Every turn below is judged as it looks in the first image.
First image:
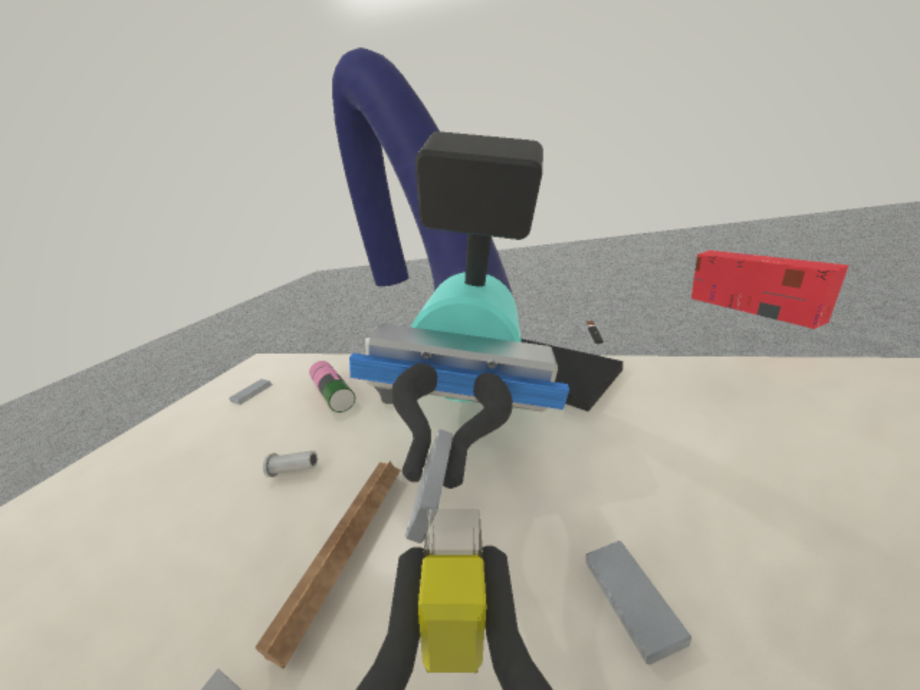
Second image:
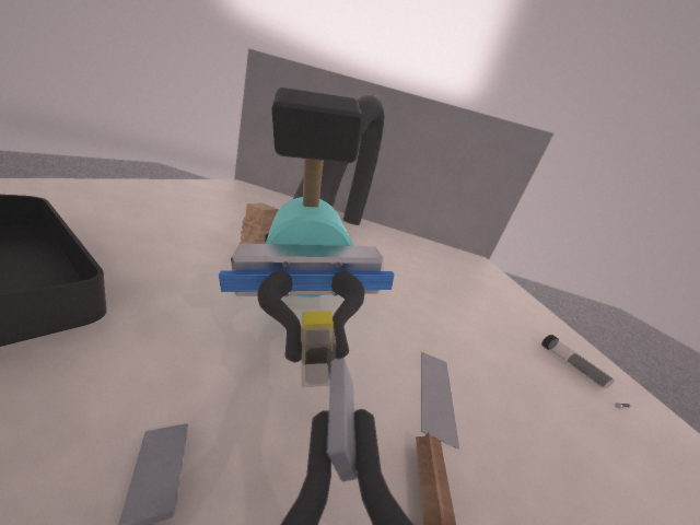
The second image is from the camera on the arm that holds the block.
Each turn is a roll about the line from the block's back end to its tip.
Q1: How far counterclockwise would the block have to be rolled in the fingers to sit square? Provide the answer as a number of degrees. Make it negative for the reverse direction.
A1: +13
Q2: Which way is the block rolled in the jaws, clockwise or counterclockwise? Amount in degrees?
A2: clockwise, 13 degrees
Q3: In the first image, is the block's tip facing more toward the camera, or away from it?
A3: toward
